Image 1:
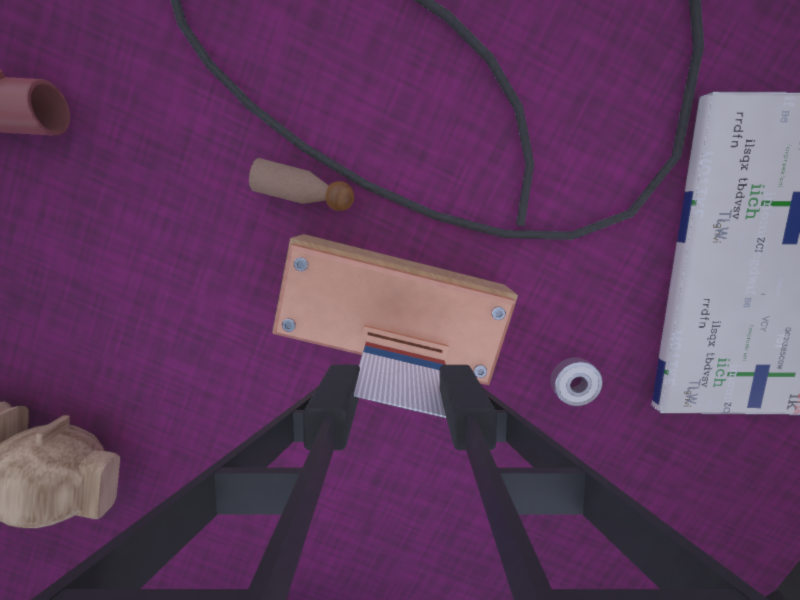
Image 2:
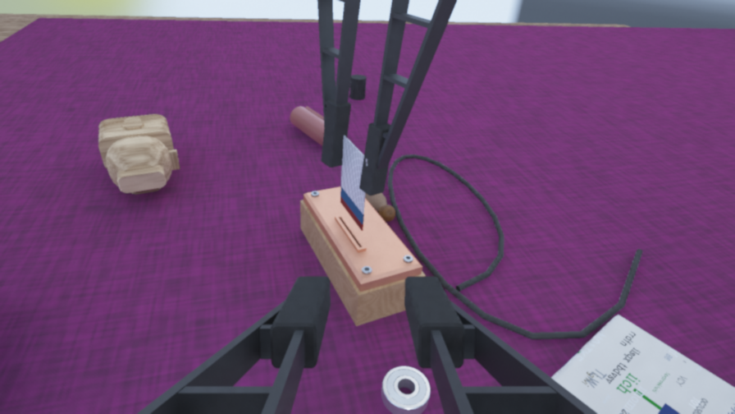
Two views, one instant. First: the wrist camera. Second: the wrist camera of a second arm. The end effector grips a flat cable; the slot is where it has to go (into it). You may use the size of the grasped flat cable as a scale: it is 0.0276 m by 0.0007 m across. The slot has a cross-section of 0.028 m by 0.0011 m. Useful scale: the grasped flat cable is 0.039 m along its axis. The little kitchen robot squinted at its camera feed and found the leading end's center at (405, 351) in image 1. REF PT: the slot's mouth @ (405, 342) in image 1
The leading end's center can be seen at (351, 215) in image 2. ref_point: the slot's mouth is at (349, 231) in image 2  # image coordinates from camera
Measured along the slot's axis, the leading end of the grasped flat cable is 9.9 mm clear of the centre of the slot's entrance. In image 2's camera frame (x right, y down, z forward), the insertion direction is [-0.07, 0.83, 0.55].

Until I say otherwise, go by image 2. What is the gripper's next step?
It's lined up and straight, so push it straight in.
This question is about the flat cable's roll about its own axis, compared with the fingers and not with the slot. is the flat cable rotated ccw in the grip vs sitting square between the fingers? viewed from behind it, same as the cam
no
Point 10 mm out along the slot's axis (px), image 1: (405, 352)
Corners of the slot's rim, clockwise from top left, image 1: (368, 332), (442, 350), (441, 353), (367, 335)
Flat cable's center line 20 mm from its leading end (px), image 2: (352, 182)
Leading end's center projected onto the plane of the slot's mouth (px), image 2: (350, 231)
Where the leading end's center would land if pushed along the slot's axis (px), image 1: (405, 342)
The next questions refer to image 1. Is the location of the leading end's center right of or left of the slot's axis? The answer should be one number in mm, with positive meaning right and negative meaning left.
0.0
